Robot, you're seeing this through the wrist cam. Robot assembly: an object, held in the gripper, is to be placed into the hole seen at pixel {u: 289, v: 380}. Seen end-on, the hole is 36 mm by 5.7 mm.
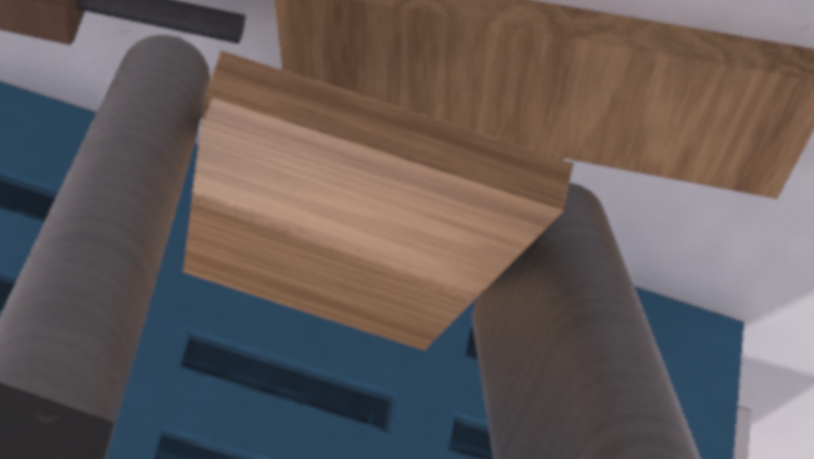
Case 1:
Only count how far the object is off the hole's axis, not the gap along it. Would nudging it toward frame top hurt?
Yes
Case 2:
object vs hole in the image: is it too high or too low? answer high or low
high
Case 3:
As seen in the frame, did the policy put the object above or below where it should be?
Above
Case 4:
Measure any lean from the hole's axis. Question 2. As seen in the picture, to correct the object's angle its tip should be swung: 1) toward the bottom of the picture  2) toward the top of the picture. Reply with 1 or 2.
1
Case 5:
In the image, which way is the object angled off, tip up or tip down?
Tip up
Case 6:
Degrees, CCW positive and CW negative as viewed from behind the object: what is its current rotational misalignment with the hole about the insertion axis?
-2°
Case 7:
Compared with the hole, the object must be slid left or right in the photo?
Right
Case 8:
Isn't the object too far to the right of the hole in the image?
No
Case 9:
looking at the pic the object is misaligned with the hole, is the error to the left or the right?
to the left
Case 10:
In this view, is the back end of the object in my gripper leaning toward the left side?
Yes
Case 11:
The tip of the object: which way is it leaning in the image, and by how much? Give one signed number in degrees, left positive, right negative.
-8°
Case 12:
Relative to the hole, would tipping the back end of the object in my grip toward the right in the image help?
Yes
